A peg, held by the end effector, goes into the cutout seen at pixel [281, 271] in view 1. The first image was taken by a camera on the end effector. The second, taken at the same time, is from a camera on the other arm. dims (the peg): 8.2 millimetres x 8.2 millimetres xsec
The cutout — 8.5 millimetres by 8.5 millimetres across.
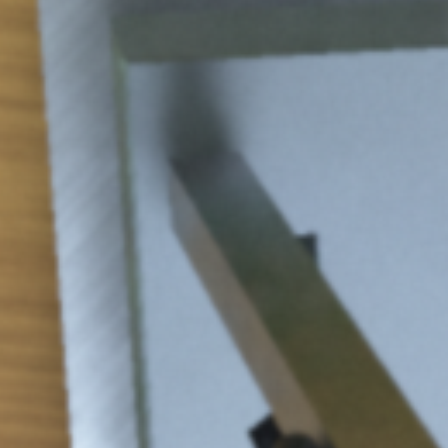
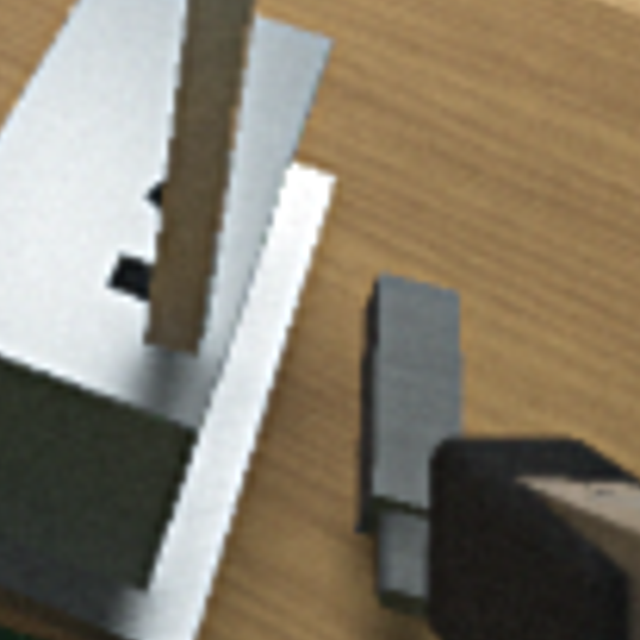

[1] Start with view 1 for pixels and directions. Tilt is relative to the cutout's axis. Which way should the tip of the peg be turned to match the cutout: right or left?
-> Right
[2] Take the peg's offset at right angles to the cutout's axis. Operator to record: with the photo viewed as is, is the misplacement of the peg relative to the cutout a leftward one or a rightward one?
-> Leftward
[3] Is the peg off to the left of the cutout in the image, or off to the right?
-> It's off to the left.
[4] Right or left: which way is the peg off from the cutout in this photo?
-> It's off to the left.
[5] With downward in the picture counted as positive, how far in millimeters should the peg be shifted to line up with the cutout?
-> +10 mm
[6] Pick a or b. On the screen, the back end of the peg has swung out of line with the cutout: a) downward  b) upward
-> a
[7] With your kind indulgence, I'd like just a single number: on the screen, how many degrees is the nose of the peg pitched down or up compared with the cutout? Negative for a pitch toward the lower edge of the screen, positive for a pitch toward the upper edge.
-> +11°
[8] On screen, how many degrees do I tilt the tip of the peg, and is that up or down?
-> 11°, down
